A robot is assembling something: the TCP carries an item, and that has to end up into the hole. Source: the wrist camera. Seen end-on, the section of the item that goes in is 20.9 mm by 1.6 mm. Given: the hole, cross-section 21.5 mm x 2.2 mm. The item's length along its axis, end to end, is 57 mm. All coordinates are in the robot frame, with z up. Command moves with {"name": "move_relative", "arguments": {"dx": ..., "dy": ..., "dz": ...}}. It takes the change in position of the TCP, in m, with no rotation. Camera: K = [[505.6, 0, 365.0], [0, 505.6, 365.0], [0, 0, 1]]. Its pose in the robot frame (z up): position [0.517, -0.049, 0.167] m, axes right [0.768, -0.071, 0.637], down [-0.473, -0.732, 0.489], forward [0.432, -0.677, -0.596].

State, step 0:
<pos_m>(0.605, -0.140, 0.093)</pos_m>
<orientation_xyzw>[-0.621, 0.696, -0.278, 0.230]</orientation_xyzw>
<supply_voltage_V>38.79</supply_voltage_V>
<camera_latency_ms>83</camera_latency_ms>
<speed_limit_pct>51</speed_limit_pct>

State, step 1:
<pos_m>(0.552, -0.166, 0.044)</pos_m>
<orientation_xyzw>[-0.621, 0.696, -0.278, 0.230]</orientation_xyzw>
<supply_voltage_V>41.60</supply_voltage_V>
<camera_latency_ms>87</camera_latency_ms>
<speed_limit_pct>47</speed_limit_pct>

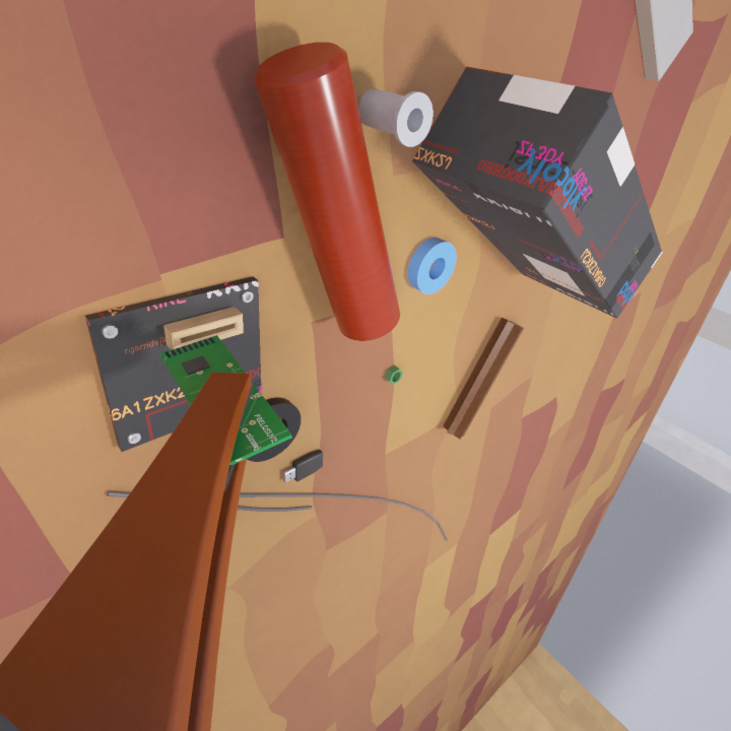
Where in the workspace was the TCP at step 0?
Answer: (0.605, -0.140, 0.093)
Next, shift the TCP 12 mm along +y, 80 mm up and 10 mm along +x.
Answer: {"name": "move_relative", "arguments": {"dx": 0.010, "dy": 0.012, "dz": 0.080}}
